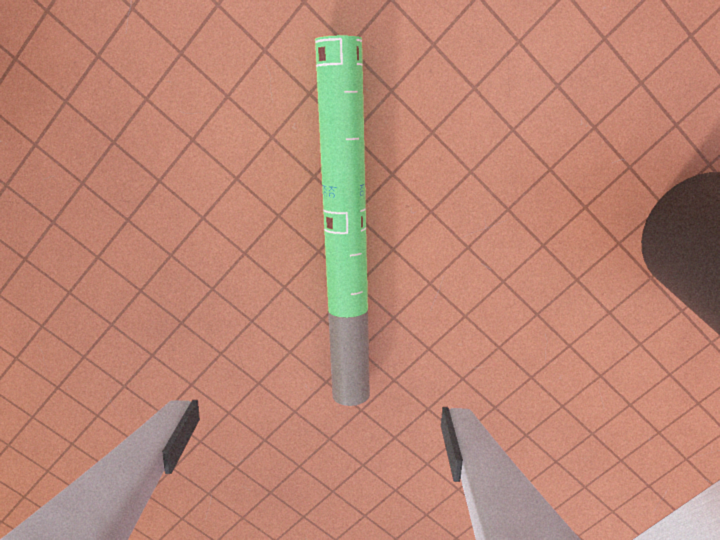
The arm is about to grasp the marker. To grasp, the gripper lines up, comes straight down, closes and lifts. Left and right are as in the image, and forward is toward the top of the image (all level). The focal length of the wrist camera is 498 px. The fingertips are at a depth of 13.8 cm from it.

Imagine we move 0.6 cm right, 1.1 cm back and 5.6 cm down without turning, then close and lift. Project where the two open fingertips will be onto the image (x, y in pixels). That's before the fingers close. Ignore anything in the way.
(263, 349) and (434, 354)

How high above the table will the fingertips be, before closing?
2.0 cm

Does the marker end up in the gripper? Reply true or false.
false

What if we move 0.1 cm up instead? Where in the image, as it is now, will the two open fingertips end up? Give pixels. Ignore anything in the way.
(198, 412) and (441, 418)

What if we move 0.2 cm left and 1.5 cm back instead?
(197, 454) and (431, 460)

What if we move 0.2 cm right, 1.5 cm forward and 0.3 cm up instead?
(199, 366) and (453, 373)
